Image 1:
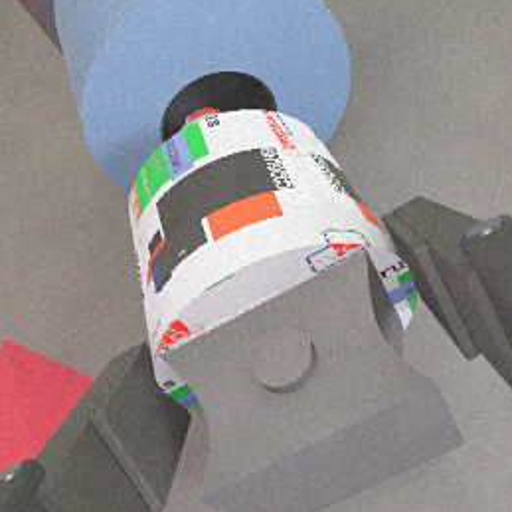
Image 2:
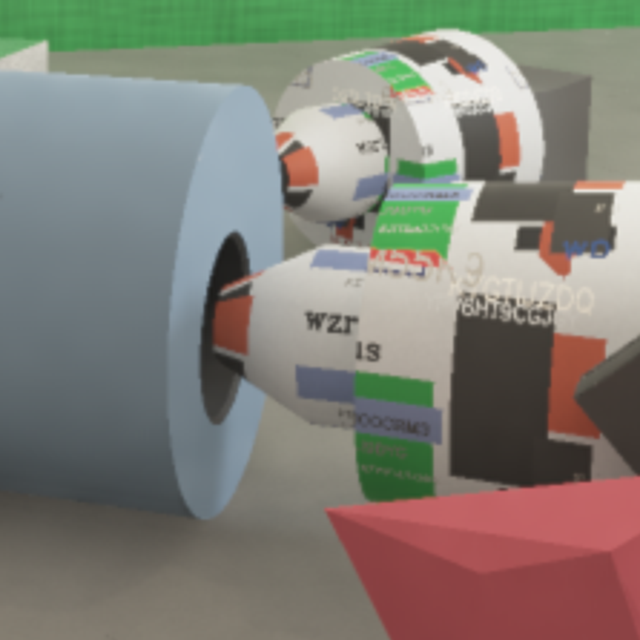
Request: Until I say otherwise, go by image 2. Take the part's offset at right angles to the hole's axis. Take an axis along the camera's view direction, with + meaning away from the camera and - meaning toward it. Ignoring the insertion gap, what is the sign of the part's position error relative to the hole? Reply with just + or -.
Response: -

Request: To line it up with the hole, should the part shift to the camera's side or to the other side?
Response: the other side
